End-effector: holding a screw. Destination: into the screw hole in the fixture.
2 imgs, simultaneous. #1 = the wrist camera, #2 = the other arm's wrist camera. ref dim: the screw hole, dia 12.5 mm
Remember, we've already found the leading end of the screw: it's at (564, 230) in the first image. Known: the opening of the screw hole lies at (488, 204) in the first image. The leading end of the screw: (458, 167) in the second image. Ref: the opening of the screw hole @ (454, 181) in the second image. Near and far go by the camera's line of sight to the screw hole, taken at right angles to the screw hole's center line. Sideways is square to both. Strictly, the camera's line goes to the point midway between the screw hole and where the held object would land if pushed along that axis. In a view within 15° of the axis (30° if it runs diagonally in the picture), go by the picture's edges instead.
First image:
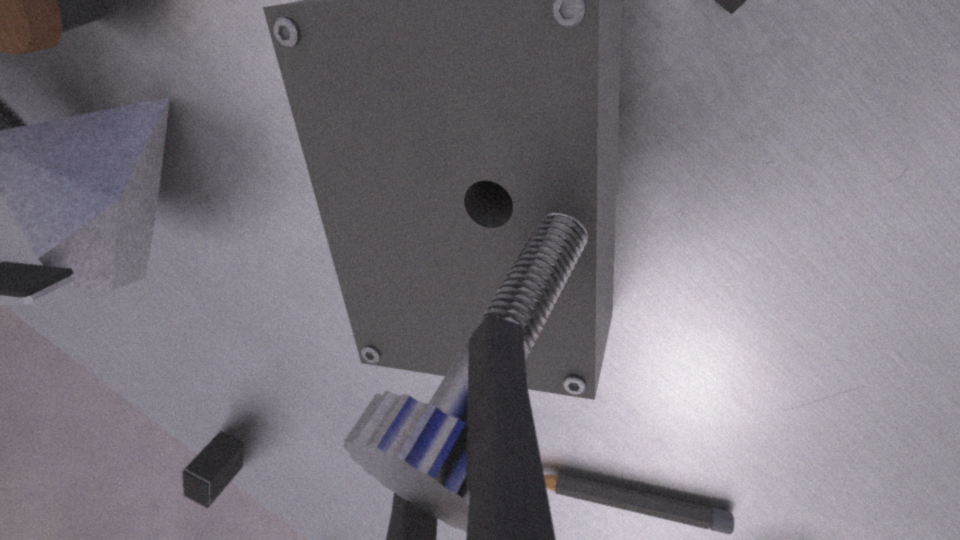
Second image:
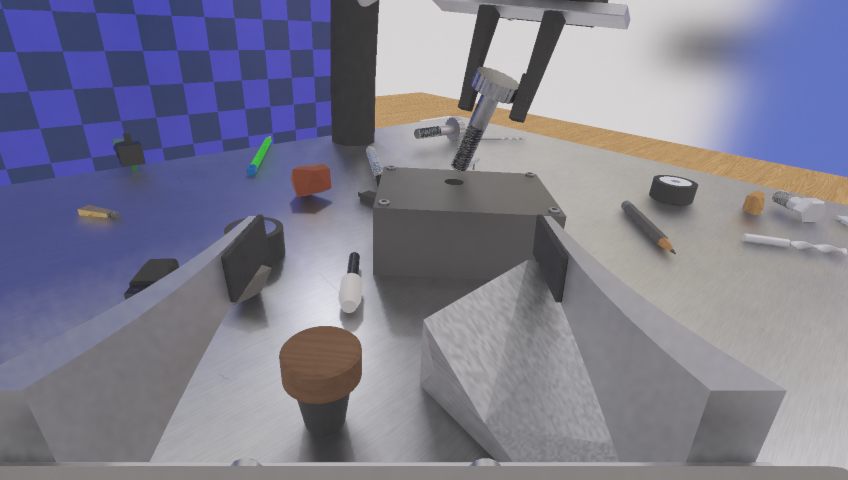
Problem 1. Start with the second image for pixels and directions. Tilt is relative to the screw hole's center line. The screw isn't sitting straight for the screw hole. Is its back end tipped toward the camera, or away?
Toward
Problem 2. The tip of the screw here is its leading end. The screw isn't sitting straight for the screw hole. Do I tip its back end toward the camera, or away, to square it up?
Away
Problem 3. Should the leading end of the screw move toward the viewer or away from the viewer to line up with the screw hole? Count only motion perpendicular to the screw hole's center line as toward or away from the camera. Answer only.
toward
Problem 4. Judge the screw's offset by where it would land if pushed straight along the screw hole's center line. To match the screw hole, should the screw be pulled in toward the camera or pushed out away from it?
Pulled in
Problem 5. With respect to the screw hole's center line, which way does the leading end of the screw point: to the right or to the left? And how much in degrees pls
left, 18°
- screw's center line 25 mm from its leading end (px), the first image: (517, 312)
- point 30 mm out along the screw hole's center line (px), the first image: (441, 267)
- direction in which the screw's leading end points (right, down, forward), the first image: [0.46, -0.70, 0.54]
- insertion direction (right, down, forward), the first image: [0.32, -0.51, 0.80]
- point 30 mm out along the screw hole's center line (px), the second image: (457, 135)
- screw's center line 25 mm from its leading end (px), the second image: (473, 135)
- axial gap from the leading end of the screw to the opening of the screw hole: 4 mm
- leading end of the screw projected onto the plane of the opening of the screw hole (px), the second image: (457, 173)
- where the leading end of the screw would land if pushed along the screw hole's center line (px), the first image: (567, 223)
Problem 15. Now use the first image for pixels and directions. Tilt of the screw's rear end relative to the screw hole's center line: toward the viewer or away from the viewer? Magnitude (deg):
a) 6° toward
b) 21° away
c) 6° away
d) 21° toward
b
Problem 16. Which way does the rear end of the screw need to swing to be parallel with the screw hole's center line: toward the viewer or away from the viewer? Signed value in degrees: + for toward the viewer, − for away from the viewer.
21
